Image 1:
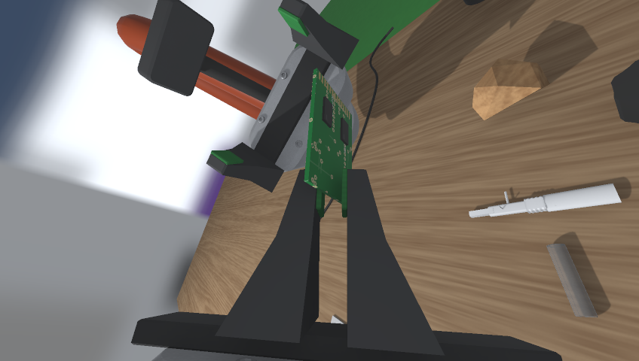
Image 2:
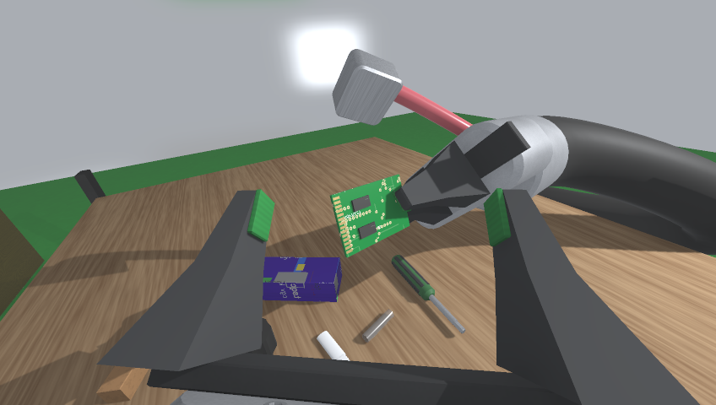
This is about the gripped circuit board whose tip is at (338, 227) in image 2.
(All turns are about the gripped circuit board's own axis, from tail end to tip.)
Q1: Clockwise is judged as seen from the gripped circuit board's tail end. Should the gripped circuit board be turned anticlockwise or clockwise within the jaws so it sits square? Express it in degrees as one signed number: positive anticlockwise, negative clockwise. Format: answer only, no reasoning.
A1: -26
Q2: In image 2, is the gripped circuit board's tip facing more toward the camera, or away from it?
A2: Toward
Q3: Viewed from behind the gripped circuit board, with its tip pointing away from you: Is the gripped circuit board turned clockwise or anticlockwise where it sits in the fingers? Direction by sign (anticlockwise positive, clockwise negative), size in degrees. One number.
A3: 26
